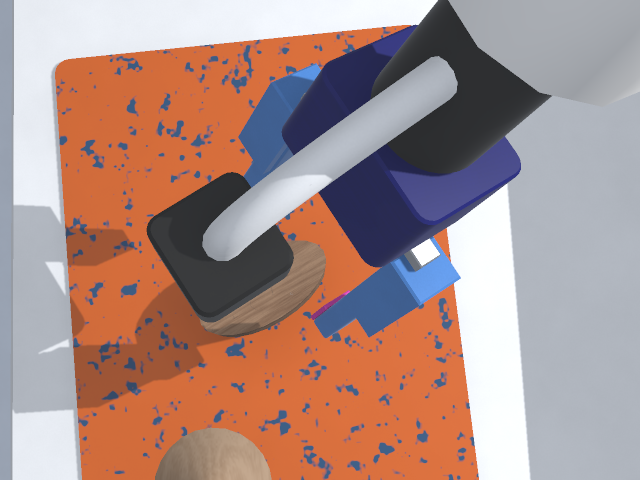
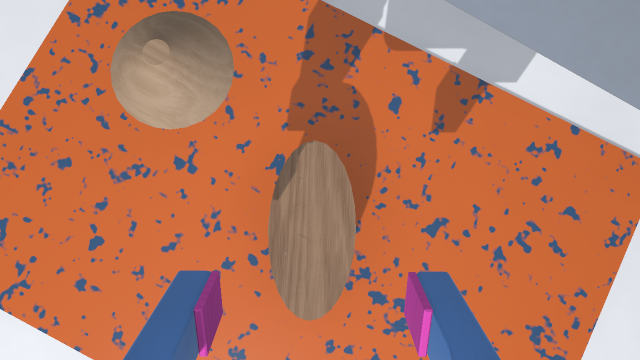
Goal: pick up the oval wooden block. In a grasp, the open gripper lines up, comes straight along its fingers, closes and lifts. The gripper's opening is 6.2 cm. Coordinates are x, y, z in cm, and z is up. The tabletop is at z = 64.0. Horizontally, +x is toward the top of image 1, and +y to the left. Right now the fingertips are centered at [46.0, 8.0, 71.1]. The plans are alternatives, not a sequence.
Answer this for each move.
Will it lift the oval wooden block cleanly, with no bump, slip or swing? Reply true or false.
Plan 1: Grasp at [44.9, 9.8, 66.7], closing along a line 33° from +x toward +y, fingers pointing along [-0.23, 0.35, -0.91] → true
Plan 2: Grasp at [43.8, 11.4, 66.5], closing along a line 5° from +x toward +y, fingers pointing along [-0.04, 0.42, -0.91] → true
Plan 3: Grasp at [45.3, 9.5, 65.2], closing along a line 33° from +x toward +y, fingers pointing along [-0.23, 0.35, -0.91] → true
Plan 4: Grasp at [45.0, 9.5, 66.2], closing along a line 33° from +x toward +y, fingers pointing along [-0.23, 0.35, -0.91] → true
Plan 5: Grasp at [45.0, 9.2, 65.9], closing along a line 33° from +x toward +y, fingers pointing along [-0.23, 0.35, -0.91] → true
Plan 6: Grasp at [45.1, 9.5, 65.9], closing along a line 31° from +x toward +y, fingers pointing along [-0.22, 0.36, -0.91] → true
